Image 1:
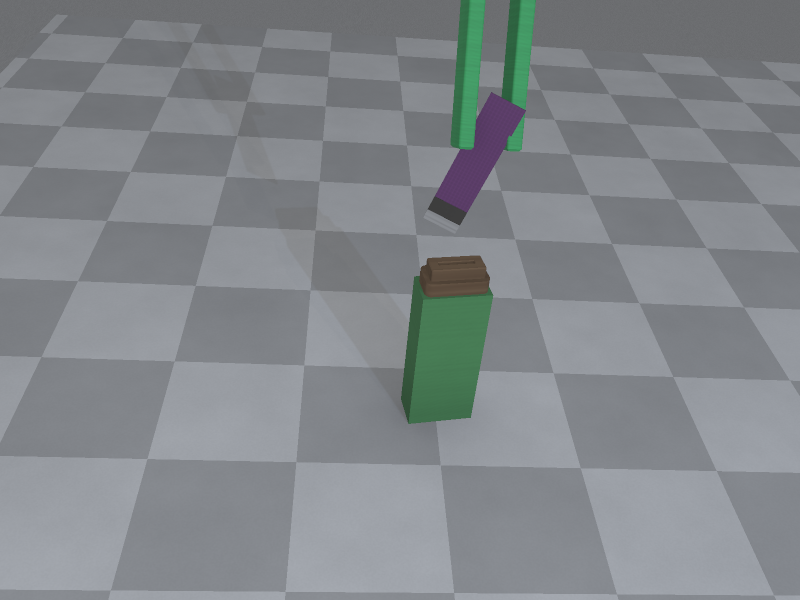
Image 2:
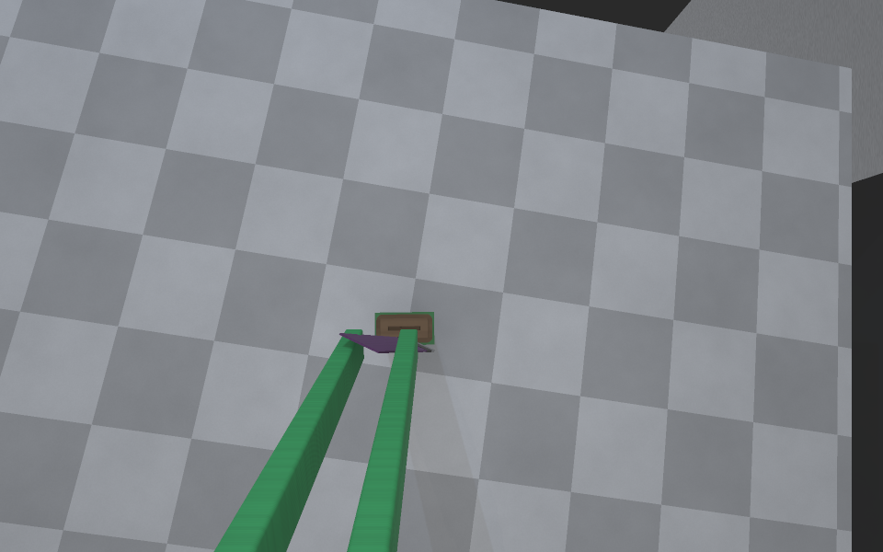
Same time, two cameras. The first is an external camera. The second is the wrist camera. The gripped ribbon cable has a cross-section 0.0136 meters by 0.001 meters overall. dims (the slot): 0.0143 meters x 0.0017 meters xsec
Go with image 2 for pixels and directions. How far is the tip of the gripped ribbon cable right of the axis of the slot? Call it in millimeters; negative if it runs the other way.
6.9

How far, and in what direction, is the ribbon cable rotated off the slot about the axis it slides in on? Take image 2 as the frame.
23 degrees clockwise

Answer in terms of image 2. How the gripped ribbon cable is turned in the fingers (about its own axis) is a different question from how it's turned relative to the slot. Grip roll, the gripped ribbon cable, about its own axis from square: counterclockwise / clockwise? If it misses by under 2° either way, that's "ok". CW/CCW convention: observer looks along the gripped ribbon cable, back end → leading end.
Clockwise

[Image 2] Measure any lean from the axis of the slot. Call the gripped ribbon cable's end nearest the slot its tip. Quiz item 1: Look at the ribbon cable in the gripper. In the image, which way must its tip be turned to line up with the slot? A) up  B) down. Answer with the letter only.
A

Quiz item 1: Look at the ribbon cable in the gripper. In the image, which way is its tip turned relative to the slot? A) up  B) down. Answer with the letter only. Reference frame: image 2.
B

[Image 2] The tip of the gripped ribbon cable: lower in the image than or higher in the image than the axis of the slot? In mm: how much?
Lower, 6.6 mm

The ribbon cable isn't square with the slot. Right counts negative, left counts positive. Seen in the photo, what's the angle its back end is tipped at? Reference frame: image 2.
20°
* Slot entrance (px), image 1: [456, 262]
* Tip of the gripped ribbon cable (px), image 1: [439, 225]
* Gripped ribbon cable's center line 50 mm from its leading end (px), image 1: [503, 111]
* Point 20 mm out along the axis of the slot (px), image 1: [463, 217]
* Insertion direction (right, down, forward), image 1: [-0.08, 0.80, 0.60]
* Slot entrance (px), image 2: [404, 328]
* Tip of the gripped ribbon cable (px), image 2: [420, 344]
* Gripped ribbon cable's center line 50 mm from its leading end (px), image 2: [364, 343]
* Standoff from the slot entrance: 13.0 mm
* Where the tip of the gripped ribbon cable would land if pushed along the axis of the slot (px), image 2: [419, 343]
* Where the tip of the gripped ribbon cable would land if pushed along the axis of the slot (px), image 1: [435, 253]
